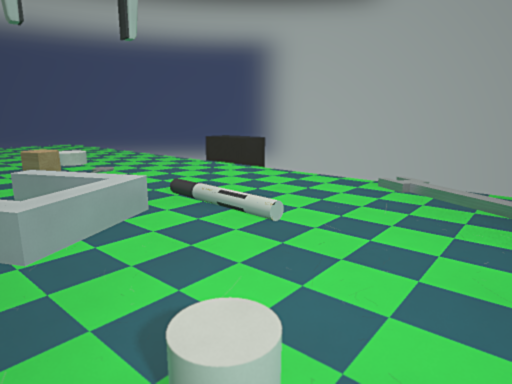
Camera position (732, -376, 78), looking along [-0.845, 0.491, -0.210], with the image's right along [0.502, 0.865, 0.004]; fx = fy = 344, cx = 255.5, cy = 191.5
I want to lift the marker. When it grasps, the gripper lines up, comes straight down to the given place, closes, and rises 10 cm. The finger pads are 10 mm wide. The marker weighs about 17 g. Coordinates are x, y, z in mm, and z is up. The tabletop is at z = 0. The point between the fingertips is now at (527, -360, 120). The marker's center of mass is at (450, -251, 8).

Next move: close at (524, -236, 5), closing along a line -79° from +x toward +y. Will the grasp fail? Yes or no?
Yes
